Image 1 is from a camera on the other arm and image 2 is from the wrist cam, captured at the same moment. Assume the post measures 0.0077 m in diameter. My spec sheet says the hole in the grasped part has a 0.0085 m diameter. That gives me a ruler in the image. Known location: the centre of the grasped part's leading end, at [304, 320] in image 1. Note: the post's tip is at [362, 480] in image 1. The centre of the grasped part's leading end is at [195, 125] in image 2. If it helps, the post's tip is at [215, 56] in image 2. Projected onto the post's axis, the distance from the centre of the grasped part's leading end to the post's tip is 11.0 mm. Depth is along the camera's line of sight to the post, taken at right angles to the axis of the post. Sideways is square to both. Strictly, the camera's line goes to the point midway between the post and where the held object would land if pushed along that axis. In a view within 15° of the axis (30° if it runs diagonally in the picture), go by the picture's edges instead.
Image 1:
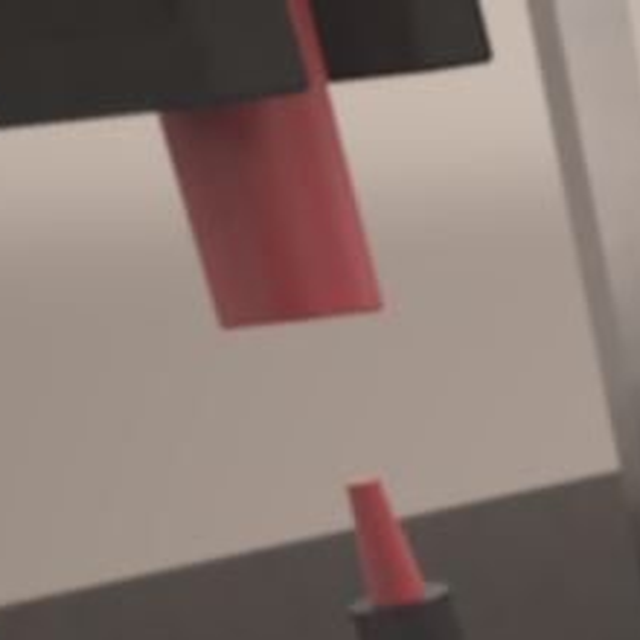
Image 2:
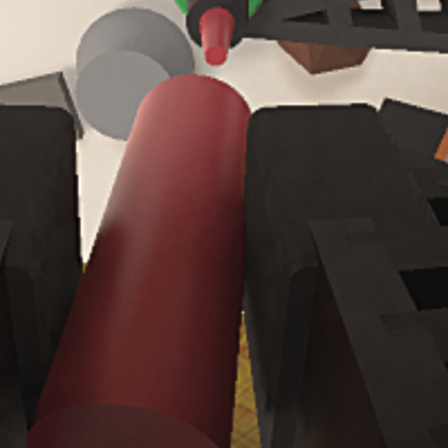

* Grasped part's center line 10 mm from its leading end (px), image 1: [262, 166]
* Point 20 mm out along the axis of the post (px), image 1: [269, 180]
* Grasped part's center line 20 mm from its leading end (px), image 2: [168, 264]
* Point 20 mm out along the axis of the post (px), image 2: [211, 161]
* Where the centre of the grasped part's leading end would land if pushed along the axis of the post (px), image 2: [199, 72]
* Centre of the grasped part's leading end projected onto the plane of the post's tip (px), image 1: [353, 477]

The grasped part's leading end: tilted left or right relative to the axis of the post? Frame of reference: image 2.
Right

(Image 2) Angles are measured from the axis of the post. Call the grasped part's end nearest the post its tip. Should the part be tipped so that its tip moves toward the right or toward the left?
Its tip should move toward the left.

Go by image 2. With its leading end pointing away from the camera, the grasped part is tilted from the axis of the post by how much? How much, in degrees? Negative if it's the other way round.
0

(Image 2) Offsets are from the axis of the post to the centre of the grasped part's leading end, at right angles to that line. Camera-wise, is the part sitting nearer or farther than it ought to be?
farther
